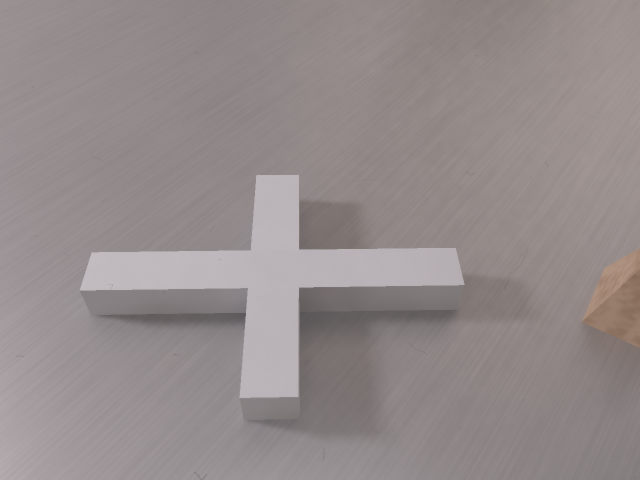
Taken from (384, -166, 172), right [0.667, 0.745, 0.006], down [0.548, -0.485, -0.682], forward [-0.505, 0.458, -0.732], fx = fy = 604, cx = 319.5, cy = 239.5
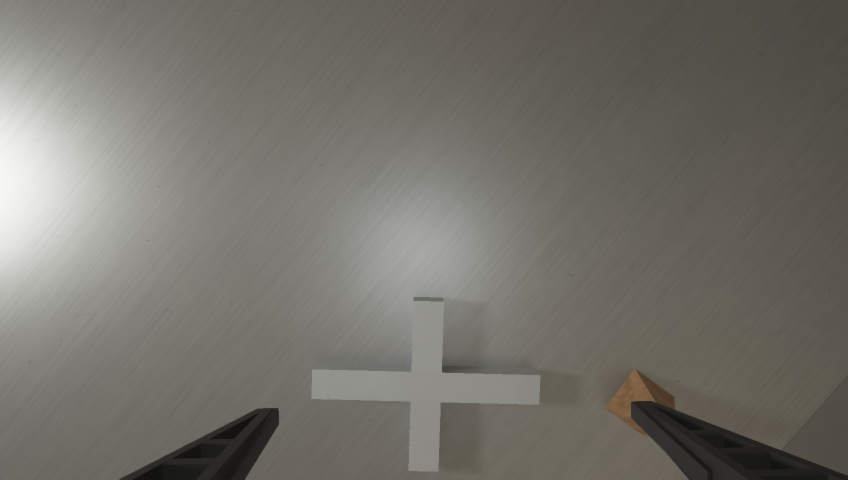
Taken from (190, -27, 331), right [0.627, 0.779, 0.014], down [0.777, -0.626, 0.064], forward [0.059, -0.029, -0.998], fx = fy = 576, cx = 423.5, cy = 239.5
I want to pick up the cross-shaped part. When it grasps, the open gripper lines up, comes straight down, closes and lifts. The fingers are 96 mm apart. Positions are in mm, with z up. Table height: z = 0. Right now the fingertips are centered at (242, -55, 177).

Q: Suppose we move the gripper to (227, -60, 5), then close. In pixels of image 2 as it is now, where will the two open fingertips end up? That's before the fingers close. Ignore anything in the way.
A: (326, 290) and (494, 287)

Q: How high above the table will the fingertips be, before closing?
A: 5 mm

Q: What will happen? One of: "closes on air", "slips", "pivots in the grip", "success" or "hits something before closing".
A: closes on air

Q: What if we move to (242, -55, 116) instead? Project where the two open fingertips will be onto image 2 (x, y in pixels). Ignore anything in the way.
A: (317, 356) and (570, 351)
